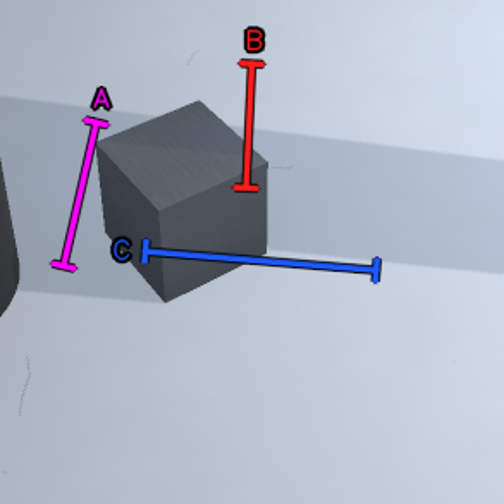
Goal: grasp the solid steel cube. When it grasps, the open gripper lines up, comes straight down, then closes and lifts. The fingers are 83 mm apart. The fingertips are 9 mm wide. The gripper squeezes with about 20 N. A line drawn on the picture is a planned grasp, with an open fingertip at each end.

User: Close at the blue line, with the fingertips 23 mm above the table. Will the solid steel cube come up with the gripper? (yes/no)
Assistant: no
